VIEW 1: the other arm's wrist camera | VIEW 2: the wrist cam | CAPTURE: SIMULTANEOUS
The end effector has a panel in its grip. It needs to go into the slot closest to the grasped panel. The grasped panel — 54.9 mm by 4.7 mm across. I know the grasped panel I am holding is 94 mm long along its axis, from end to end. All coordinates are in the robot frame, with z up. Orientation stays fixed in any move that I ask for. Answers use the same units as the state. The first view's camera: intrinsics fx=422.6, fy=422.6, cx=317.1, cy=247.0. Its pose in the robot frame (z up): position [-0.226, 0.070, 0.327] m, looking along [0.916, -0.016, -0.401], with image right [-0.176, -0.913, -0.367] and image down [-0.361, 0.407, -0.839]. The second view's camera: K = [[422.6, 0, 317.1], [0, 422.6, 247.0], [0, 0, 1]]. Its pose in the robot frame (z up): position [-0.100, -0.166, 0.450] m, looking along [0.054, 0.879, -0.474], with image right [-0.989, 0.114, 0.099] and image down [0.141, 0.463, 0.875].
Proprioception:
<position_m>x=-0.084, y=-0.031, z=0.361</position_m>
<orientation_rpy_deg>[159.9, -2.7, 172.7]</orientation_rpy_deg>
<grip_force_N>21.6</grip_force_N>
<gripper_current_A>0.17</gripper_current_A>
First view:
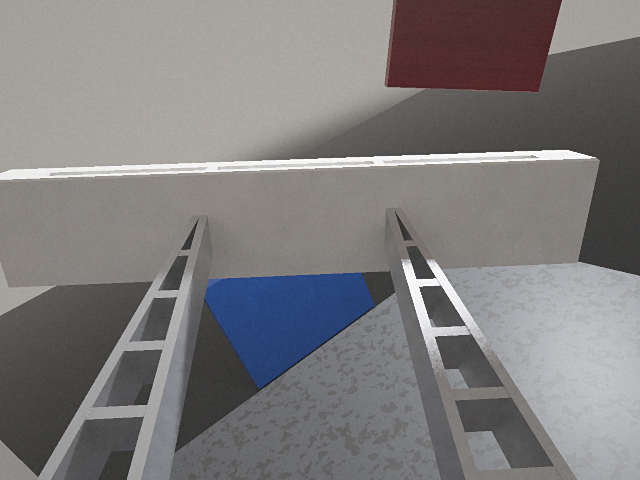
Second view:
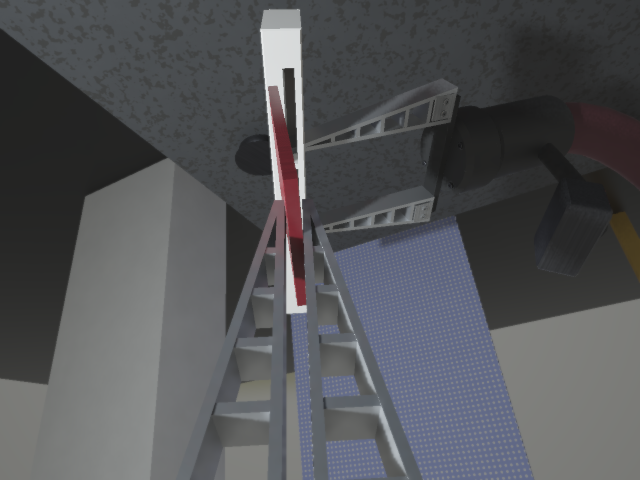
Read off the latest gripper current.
0.17 A

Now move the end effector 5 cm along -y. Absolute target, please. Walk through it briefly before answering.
Now at x=-0.084, y=-0.031, z=0.361
Move by x=0.000, y=-0.050, z=0.000
x: -0.084 + 0.000 = -0.084
y: -0.031 - 0.050 = -0.081
z: 0.361 + 0.000 = 0.361
So: x=-0.084, y=-0.081, z=0.361
